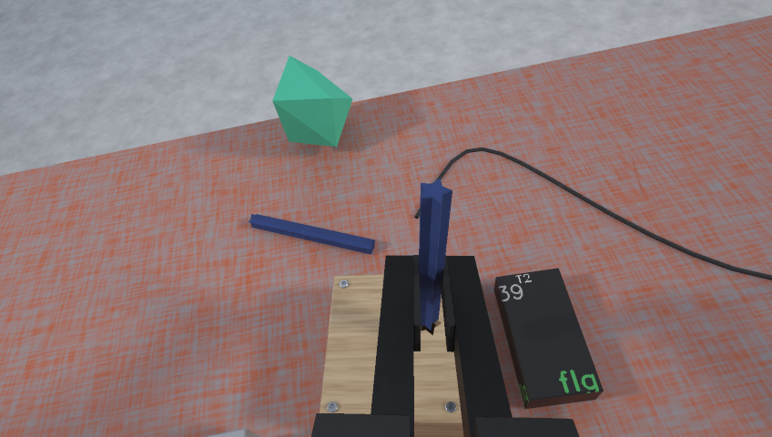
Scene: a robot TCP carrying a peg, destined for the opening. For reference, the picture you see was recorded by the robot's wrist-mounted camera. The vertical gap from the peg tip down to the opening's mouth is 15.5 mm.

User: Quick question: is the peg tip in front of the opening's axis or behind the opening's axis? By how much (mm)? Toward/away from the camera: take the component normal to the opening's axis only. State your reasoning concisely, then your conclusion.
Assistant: Tip at (426, 320), opening at (428, 323)
Gap along the axis ≈ 15.5 mm
Pushed straight in, it lands at (428, 334)
Its miss has a component of 11.6 px toward the viewer
Scale that way ≈ 2.19 px/mm
Offset = 11.6 / 2.19 = 5.3 mm
Answer: In front, 5.3 mm
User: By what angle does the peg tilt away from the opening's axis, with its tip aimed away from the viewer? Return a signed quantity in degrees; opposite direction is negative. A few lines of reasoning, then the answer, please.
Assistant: If it were straight, the peg would be seen about 23° from end-on
It's seen about 25° from end-on
Its back end leans 25 - 23 = 2° away from the viewer, so its tip points toward the viewer
Answer: -2
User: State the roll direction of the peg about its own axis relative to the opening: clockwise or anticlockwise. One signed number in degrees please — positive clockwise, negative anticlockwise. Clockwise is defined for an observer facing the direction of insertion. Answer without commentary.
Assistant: 0
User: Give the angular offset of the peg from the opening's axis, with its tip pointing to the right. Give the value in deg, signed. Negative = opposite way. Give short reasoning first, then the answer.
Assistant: Tip at (426, 320)
50 mm back along its center line: (431, 252)
If it were straight, that would be at (418, 257)
The difference has a component of 13.0 px to the right
At about 3.13 px/mm, that's 13.0 / 3.13 = 4.2 mm
Its back end leans asin(4.2 / 50) = 5° that way, so its tip points to the left
Answer: -5
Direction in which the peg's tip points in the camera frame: [0.04, 0.61, 0.79]
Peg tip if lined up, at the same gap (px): (426, 308)
